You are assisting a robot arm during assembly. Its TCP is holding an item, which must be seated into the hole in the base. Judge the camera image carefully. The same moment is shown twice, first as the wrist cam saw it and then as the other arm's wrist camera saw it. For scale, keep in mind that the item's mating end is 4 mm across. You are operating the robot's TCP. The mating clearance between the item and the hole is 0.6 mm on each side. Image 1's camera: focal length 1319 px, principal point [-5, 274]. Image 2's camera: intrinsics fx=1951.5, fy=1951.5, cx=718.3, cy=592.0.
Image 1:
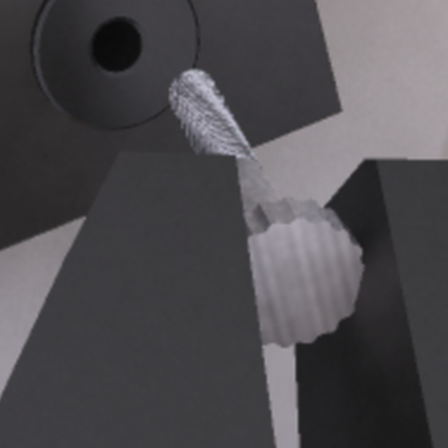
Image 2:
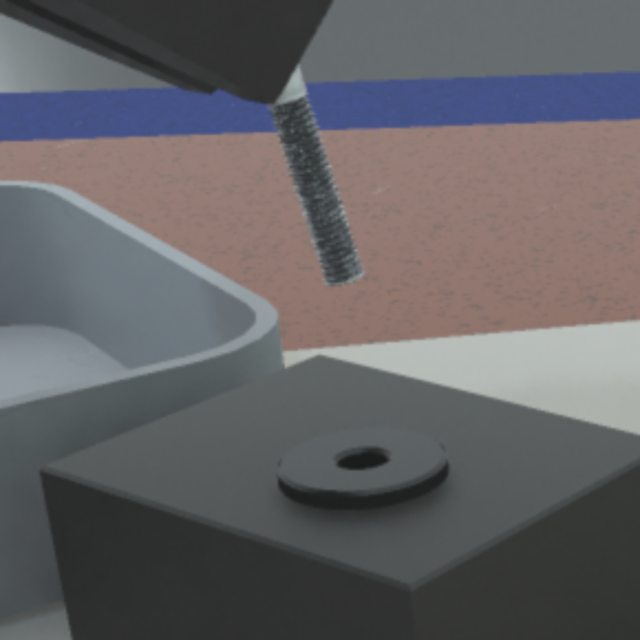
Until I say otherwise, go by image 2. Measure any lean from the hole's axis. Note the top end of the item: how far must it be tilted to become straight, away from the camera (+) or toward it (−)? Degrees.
-3°

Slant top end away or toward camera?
toward

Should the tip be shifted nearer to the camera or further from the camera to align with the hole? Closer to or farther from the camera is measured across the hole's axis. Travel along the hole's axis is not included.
further

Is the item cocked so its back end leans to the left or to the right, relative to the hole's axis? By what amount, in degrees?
11 deg left

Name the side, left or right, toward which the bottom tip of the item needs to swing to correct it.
left
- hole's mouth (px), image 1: [118, 47]
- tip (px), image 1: [191, 90]
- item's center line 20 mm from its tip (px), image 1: [246, 196]
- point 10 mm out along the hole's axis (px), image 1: [150, 68]
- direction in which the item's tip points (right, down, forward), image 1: [-0.07, -0.50, 0.86]
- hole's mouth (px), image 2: [362, 458]
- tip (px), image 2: [345, 279]
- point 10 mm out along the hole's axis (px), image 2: [351, 363]
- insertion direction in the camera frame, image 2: [0.02, 0.89, 0.45]
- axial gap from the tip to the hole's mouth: 0.019 m
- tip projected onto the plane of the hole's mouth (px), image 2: [365, 460]
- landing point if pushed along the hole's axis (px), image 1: [127, 48]

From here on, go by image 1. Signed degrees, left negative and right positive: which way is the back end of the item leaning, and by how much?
-7°

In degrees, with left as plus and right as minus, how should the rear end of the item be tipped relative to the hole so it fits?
-7°
